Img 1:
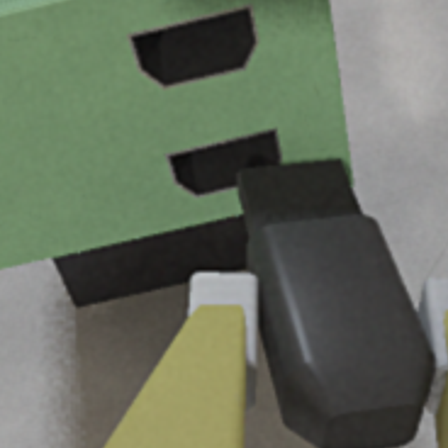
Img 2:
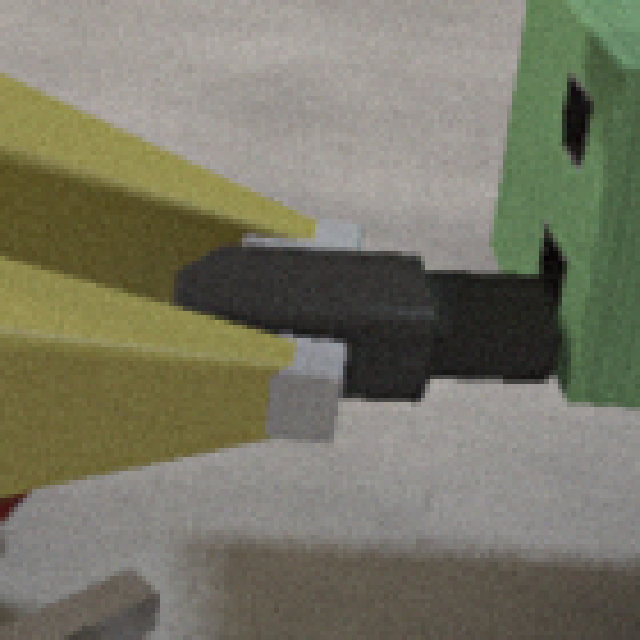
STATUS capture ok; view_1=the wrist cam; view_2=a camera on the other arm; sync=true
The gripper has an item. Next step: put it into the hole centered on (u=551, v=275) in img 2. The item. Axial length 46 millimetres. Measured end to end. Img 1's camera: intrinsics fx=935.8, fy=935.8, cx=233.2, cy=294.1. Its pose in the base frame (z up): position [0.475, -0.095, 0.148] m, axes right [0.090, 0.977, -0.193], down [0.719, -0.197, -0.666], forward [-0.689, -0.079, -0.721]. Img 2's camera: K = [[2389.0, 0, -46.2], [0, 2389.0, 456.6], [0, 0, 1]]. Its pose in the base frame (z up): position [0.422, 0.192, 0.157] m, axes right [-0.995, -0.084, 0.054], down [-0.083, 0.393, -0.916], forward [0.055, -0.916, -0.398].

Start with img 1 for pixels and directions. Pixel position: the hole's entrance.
(226, 165)
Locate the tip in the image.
(287, 184)
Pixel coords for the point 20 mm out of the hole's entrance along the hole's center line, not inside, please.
(244, 258)
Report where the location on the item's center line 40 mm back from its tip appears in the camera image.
(357, 389)
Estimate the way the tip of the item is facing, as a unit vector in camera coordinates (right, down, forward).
[-0.17, -0.70, 0.69]
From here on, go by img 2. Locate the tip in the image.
(545, 333)
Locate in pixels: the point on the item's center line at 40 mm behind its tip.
(227, 318)
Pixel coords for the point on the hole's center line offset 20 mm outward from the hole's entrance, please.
(394, 264)
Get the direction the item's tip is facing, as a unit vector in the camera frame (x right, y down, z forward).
[1.00, 0.05, 0.02]
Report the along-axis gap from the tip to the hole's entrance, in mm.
1.4 mm
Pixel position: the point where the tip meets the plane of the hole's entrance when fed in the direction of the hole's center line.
(556, 334)
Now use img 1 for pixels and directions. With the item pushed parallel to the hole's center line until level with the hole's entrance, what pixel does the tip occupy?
(286, 178)
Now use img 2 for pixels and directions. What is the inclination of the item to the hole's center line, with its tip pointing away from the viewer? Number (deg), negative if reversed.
3
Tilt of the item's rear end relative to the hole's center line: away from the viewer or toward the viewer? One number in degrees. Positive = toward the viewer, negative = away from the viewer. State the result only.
3
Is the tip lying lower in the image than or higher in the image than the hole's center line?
lower
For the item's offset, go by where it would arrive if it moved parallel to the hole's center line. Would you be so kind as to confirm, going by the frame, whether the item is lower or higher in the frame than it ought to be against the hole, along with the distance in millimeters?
Lower, 7.4 mm
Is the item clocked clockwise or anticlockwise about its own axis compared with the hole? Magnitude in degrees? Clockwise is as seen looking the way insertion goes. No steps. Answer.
clockwise, 11°
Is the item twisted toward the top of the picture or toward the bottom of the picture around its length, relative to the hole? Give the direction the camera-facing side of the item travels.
down
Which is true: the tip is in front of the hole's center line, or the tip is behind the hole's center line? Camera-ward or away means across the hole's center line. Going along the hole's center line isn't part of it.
in front
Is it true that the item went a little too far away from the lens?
No
